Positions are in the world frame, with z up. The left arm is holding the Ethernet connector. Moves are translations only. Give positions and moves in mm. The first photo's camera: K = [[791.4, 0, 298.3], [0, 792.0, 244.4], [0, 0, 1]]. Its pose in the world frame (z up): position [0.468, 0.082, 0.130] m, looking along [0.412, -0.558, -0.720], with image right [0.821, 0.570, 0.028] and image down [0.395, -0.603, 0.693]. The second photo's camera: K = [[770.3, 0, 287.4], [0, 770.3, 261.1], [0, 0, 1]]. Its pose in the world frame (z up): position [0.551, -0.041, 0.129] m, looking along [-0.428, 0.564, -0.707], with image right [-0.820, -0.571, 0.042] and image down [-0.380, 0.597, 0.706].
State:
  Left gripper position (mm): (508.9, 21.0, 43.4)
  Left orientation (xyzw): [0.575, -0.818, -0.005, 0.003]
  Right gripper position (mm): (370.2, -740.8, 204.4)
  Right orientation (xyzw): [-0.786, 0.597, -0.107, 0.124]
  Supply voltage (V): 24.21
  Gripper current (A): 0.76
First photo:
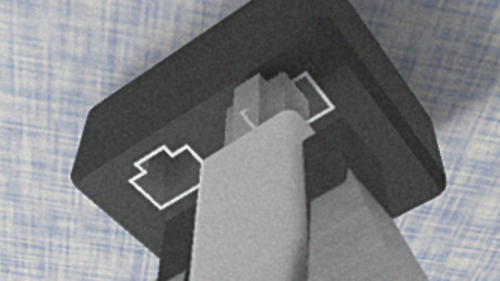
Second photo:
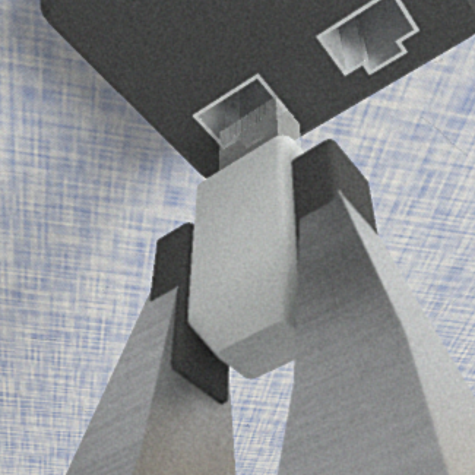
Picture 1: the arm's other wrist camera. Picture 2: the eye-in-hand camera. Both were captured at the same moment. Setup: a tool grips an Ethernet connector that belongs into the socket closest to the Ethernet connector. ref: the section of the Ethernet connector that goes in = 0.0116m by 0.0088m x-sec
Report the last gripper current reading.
0.76 A
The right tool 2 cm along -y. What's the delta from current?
(0.0, -20.0, 0.0)
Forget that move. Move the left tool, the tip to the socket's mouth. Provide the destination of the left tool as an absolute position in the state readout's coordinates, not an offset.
(512.7, 21.1, 42.2)
